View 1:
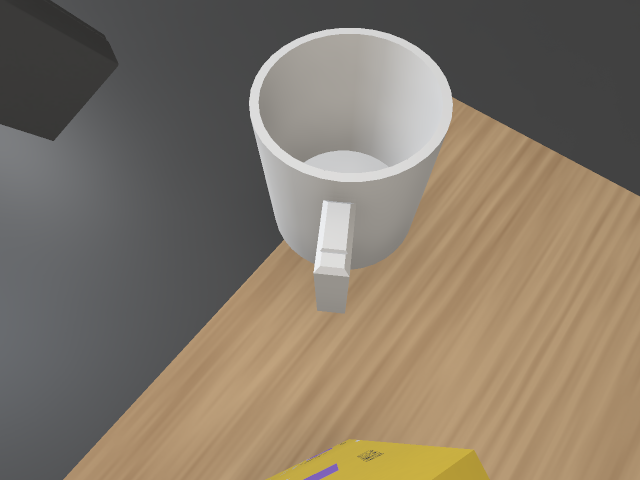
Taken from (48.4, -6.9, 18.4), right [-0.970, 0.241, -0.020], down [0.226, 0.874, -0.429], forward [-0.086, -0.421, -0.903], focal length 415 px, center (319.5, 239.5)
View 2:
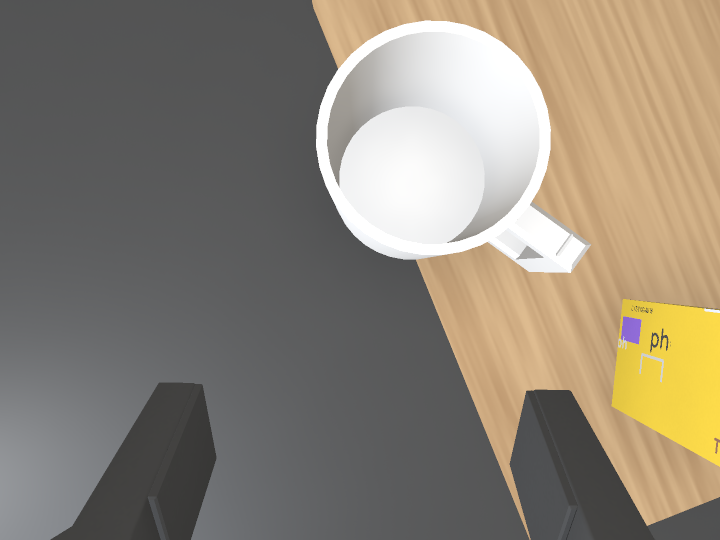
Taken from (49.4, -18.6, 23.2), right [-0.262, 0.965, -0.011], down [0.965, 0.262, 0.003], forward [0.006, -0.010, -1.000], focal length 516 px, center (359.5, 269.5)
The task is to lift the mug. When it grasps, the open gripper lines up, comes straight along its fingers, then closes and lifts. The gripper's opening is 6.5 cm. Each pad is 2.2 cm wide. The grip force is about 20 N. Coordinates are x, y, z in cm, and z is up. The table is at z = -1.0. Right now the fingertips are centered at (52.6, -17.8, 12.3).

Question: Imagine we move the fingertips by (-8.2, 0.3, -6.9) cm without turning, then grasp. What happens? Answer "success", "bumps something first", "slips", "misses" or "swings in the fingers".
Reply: bumps something first
